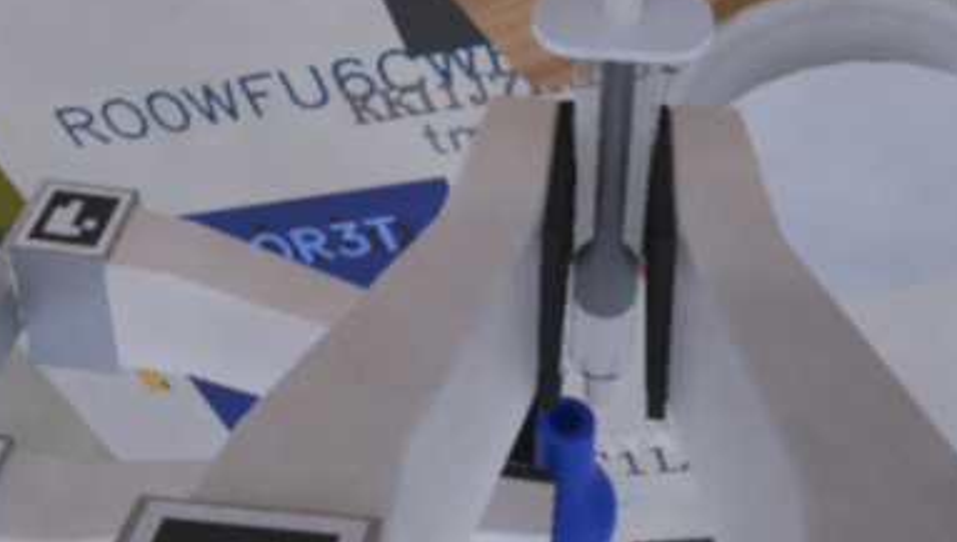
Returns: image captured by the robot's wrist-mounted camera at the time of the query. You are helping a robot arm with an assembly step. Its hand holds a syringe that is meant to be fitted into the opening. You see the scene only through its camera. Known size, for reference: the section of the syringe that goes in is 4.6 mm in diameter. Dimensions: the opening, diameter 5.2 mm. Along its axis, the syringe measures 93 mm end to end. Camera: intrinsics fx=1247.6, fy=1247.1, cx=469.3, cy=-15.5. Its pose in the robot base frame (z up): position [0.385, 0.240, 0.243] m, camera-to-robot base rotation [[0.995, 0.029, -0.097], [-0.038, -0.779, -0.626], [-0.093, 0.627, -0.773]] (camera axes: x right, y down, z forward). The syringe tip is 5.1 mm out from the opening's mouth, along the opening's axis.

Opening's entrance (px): (565, 419)
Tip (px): (597, 396)
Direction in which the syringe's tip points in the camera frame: [0.04, 0.73, 0.68]
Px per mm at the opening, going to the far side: 5.6
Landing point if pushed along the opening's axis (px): (596, 418)
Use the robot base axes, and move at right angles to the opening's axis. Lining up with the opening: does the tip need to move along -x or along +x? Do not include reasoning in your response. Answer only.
-x
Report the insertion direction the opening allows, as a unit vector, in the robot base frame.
[0.00, -0.99, 0.10]
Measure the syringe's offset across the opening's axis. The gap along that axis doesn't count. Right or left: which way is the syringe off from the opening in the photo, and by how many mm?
Right, 5 mm
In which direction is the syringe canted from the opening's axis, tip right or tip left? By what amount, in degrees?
Left, 1°
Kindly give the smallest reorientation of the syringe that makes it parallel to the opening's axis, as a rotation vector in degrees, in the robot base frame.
[-10, 0, 0]
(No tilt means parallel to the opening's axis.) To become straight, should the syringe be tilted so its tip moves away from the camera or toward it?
It should be tilted so its tip moves toward the camera.
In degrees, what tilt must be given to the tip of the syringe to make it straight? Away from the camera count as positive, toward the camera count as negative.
-10°
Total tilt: 10°
